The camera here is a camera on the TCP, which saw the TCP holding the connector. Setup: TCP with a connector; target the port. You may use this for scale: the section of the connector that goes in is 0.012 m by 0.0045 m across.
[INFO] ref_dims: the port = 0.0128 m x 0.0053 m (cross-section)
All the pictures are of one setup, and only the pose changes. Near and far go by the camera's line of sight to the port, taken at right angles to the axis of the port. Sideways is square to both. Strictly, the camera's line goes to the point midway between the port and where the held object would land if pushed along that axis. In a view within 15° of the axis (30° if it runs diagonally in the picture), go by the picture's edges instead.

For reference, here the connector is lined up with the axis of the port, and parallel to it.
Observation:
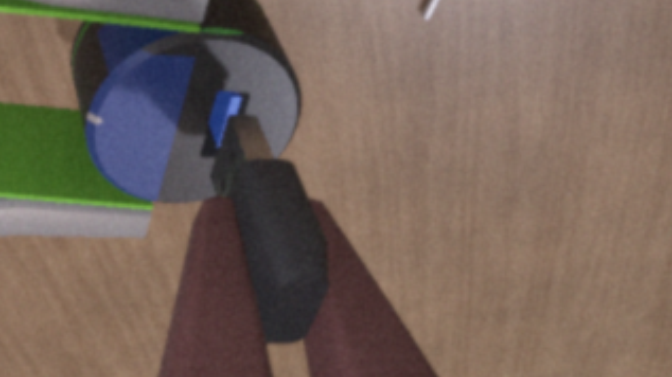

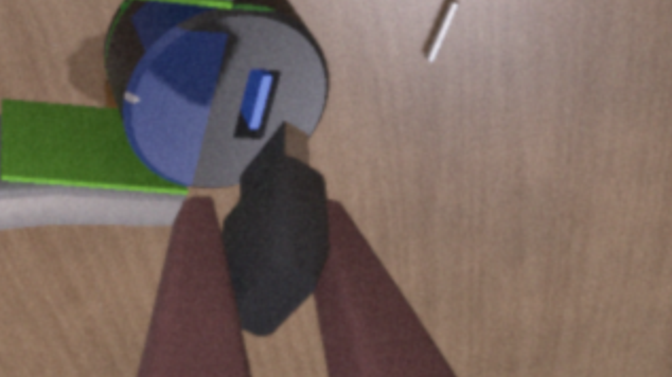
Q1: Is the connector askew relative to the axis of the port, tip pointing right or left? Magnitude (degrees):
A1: Right, 15.0°

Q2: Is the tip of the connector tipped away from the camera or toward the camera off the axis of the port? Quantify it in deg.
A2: Away, 9.4°

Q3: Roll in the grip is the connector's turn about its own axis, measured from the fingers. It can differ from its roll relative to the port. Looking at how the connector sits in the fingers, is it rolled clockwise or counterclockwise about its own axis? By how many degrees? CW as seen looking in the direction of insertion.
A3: Clockwise, 19.9°

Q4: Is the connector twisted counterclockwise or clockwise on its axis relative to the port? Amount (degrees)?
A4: Clockwise, 20.2°

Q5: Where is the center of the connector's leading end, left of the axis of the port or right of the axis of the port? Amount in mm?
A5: Left, 1 mm

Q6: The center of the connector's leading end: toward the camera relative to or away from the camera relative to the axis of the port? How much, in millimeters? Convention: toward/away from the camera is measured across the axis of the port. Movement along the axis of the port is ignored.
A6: Away, 2 mm

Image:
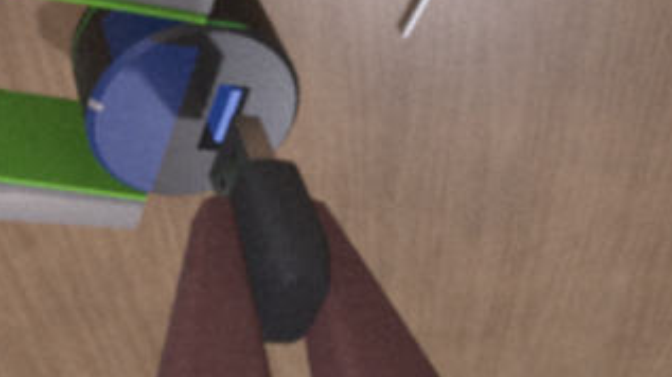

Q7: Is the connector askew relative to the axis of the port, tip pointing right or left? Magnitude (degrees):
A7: Right, 0.1°

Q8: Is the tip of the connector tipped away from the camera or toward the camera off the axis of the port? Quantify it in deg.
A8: Toward, 0.1°

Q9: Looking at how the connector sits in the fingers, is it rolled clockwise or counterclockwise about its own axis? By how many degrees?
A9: Clockwise, 3.5°

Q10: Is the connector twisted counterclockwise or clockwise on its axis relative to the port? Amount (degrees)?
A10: 0.0°

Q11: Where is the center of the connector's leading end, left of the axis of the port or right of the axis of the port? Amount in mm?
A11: 0 mm

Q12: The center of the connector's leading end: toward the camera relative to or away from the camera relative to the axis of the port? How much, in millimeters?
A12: 0 mm

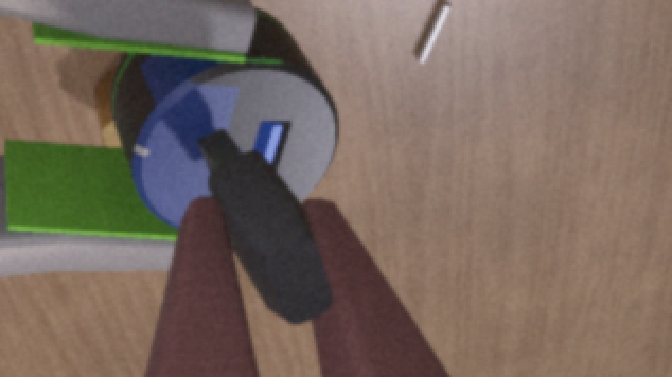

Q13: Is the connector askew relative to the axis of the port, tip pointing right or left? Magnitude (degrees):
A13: Left, 5.4°

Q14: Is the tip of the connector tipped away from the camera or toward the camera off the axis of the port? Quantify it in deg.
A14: Away, 9.4°

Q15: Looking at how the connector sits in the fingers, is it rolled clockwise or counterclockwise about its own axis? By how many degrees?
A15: Counterclockwise, 28.7°

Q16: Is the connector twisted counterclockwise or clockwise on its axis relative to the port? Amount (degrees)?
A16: Counterclockwise, 28.8°

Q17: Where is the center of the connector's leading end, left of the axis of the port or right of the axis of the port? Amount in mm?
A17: Left, 7 mm

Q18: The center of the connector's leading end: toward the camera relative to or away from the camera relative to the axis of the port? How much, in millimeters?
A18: Toward, 5 mm

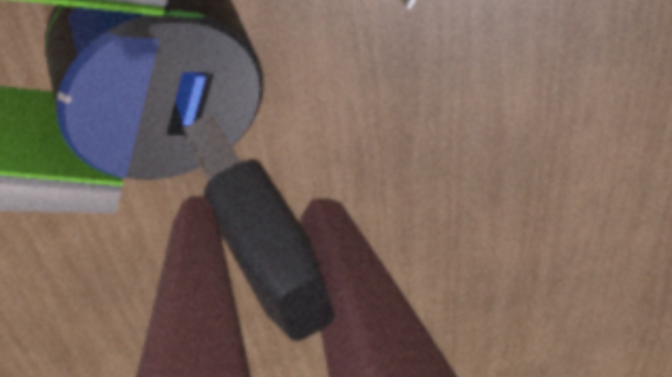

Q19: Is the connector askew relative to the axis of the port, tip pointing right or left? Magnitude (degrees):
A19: Left, 9.4°

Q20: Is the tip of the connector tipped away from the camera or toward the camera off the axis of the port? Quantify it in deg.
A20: Toward, 5.1°

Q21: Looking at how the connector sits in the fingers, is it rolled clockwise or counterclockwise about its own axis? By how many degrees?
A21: Counterclockwise, 30.9°

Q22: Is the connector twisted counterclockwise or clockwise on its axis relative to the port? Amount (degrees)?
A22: Counterclockwise, 30.9°

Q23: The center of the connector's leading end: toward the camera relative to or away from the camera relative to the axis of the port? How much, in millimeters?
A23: Toward, 3 mm

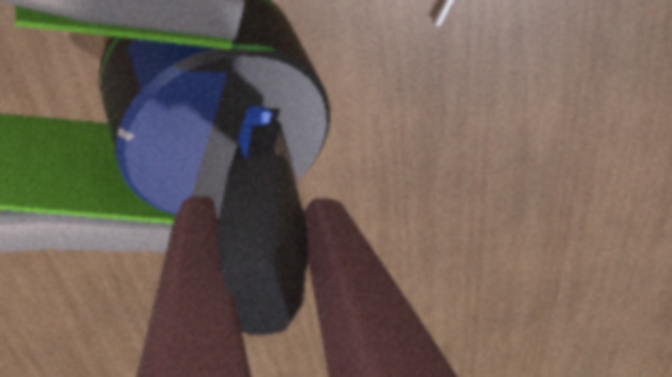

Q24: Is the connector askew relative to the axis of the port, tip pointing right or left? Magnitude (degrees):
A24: Right, 16.1°

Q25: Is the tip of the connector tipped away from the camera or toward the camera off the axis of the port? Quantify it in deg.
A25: Away, 15.2°

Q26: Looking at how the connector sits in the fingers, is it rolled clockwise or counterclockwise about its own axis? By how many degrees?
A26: Counterclockwise, 28.6°

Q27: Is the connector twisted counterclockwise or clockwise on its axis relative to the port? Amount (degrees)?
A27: Counterclockwise, 29.4°

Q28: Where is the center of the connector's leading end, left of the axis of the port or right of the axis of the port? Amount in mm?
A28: Right, 2 mm

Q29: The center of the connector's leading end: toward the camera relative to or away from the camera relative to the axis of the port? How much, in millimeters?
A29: Away, 1 mm

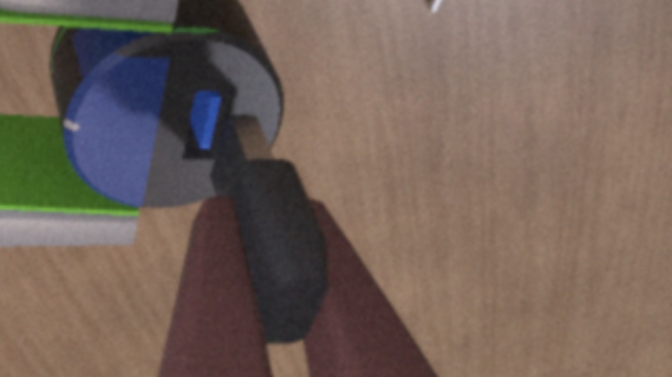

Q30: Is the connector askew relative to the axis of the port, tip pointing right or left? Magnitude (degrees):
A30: Right, 0.6°

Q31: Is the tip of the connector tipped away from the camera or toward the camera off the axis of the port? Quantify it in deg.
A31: Toward, 0.8°

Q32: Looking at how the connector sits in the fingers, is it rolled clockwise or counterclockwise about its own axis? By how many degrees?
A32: 0.0°

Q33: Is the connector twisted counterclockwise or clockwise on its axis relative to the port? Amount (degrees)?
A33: Clockwise, 2.7°

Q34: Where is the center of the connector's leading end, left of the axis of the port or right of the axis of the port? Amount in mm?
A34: Right, 3 mm

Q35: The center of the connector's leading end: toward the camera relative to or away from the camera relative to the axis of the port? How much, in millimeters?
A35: Away, 3 mm

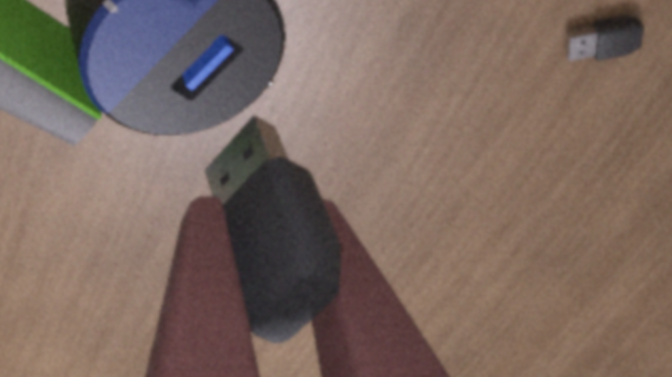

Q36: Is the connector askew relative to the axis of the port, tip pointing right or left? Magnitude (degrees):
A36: Right, 1.0°

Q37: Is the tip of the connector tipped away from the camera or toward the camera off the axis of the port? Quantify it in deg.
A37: Away, 2.2°

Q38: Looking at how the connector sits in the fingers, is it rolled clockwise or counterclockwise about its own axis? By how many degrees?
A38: Clockwise, 25.5°

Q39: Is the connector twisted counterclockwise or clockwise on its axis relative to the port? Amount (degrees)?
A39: Counterclockwise, 4.8°

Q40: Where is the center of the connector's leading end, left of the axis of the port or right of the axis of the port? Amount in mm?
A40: 0 mm

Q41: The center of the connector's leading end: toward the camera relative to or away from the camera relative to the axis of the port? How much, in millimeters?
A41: Away, 2 mm
